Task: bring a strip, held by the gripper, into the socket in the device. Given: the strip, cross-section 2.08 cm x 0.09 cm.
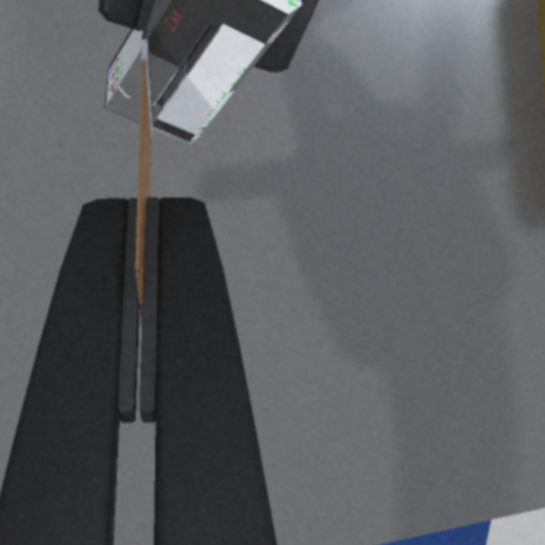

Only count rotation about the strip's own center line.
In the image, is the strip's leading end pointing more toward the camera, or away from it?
away
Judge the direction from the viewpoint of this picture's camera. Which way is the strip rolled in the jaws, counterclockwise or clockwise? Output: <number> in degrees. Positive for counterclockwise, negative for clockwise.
0
